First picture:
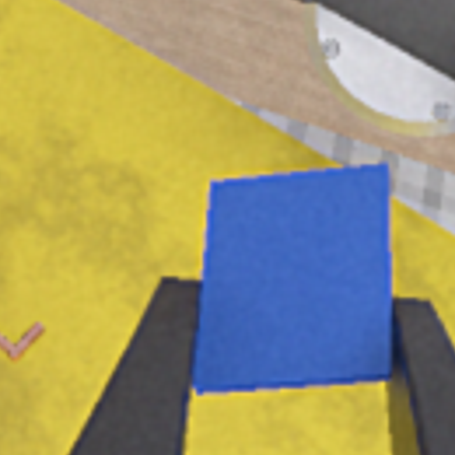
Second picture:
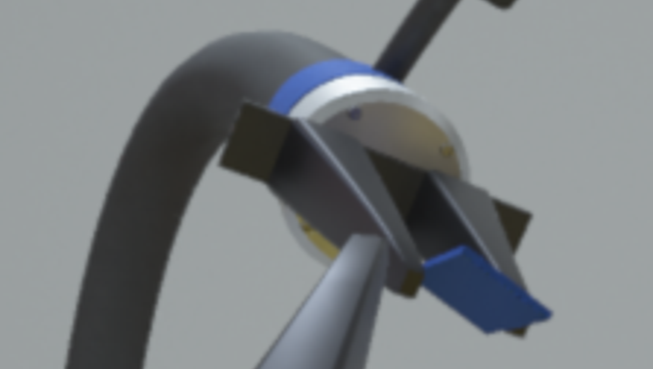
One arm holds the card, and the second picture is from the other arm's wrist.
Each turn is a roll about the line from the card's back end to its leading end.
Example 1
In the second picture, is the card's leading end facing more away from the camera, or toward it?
toward
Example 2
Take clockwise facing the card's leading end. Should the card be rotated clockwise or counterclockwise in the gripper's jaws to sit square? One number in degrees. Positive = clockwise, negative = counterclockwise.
-17
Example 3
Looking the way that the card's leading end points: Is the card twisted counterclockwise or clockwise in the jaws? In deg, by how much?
counterclockwise, 17°
